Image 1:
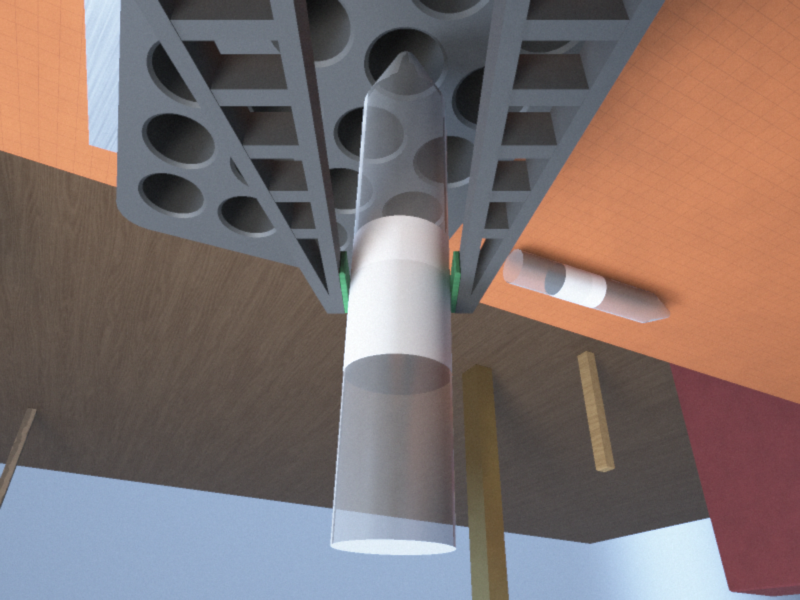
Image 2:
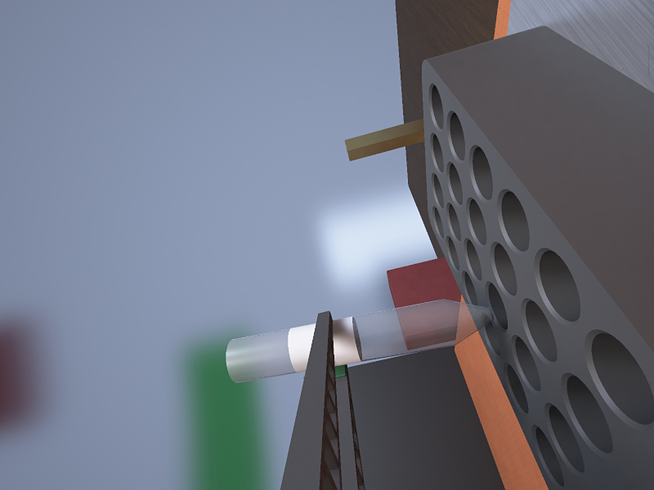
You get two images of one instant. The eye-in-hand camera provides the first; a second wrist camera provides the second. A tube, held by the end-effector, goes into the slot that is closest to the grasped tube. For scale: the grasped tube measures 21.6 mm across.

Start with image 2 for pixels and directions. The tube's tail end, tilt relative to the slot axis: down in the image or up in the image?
Up
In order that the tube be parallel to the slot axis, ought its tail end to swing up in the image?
No
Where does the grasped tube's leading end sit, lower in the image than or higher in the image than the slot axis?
Lower
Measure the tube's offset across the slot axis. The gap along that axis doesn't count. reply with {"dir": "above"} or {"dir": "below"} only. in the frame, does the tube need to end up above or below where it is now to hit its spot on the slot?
{"dir": "above"}
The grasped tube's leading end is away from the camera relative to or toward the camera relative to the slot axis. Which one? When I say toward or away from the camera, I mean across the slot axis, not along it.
Toward
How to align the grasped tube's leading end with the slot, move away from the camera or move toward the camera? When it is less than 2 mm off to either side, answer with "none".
Away
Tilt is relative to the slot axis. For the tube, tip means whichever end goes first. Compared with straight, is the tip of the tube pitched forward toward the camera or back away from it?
The tip is pitched forward toward the camera.
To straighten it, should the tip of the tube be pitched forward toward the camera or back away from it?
The tip should be pitched back away from the camera.
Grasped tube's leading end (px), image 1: (406, 59)
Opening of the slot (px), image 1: (405, 66)
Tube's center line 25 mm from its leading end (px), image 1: (404, 123)
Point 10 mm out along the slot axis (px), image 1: (405, 88)
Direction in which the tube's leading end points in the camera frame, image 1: [0.02, -0.87, 0.49]
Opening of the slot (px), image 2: (495, 306)
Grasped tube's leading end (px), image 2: (491, 314)
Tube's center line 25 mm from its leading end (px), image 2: (437, 324)
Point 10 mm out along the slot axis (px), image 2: (474, 311)
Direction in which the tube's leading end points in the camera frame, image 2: [0.97, -0.21, -0.14]
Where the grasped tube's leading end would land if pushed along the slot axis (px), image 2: (500, 312)
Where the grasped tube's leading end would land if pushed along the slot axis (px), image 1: (406, 51)
